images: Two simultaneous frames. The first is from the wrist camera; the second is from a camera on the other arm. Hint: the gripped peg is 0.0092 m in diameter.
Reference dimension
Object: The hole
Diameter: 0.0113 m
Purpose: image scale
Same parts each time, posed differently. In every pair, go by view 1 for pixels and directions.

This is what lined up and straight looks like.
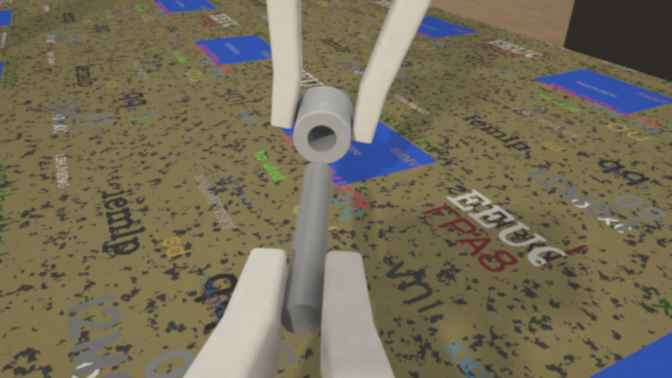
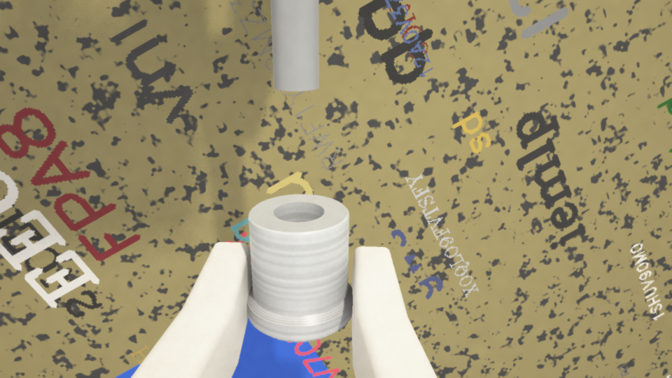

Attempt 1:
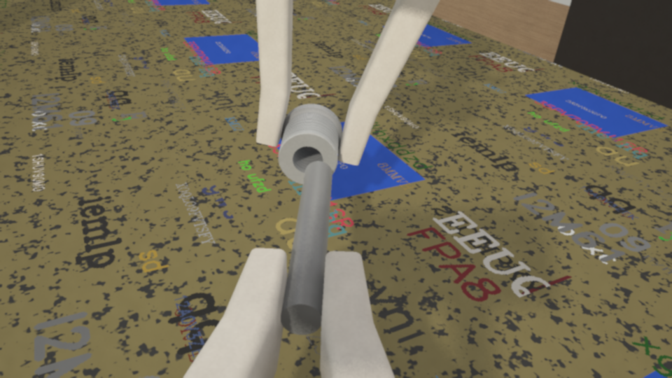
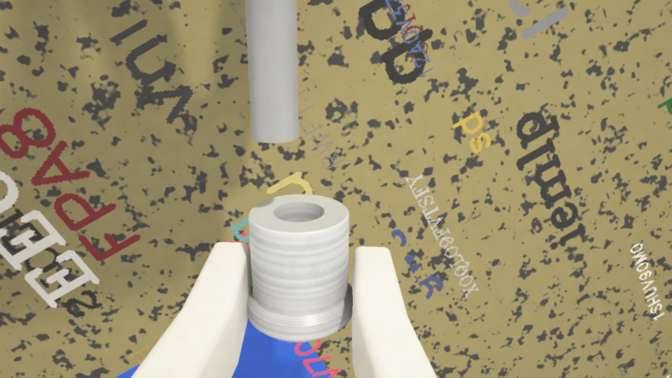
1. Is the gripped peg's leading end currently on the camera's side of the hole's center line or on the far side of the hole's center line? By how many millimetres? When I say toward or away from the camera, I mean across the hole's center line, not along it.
5.4 mm to the camera's side
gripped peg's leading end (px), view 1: [318, 173]
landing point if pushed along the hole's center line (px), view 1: [321, 148]
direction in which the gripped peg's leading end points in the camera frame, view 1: [0.02, -0.50, 0.87]
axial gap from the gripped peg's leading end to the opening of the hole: 18.5 mm

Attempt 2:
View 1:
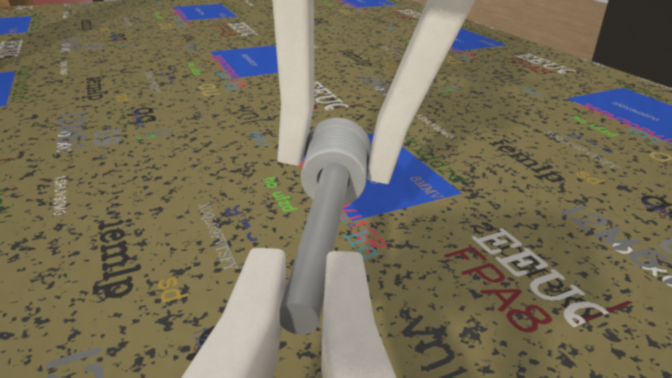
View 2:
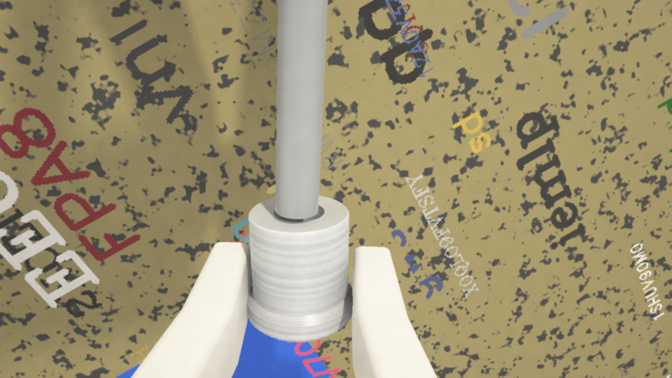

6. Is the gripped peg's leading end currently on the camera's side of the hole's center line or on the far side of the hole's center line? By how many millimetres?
2.8 mm to the camera's side
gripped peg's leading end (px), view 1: [335, 175]
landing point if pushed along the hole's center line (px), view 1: [335, 172]
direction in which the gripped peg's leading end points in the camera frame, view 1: [0.11, -0.49, 0.87]
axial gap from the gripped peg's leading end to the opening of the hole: 1.5 mm

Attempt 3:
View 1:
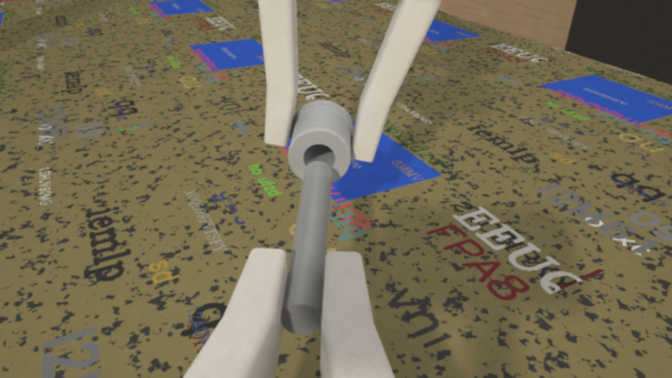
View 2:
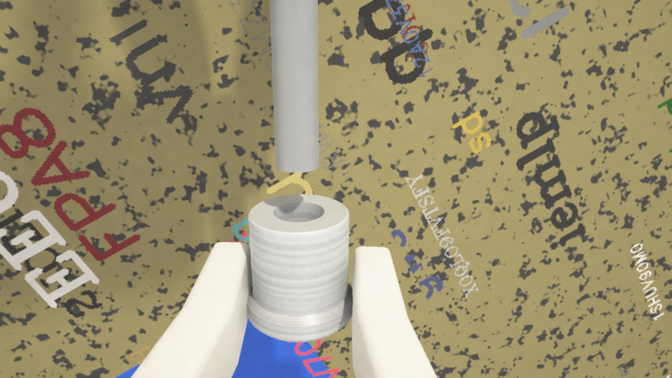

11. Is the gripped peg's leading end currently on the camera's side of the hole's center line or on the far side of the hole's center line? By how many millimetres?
0.0 mm
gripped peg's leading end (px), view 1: [318, 173]
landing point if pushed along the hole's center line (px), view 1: [319, 158]
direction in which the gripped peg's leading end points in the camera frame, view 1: [0.01, -0.50, 0.87]
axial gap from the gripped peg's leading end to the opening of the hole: 10.6 mm

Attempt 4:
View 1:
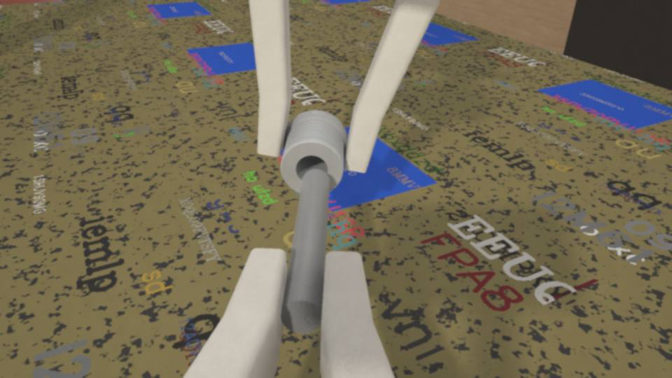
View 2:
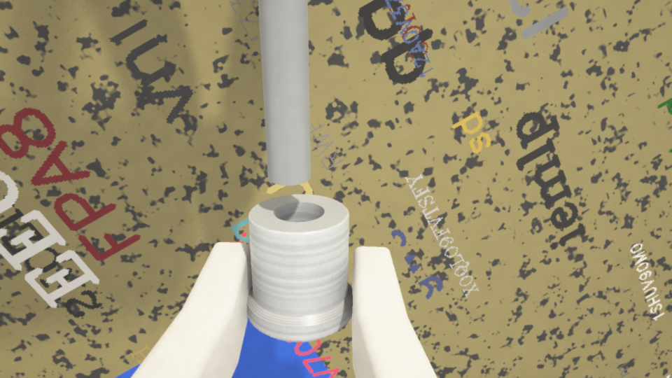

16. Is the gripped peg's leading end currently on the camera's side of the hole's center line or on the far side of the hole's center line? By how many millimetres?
0.3 mm to the camera's side
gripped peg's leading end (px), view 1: [315, 181]
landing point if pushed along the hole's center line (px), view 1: [317, 169]
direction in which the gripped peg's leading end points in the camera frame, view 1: [0.00, -0.45, 0.89]
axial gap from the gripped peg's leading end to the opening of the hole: 8.2 mm

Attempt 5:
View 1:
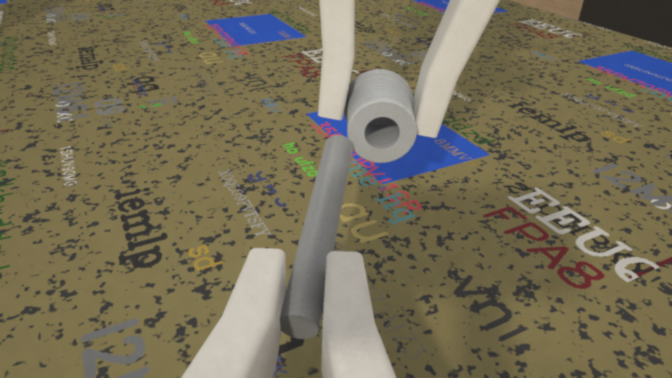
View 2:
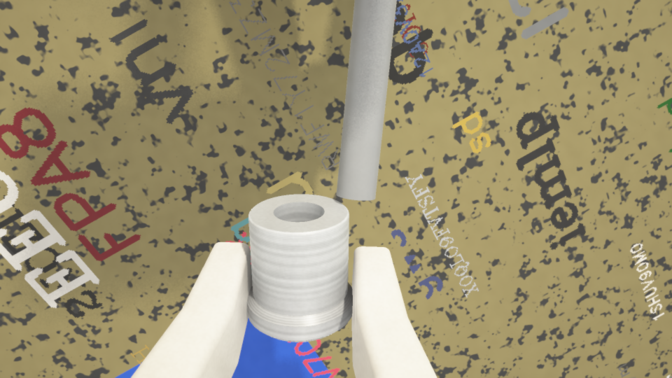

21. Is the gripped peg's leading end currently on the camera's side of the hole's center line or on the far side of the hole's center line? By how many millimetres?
3.6 mm to the far side
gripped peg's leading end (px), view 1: [338, 146]
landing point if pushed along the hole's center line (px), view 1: [338, 145]
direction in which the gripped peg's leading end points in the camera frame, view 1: [0.13, -0.65, 0.75]
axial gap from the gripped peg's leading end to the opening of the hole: 1.1 mm
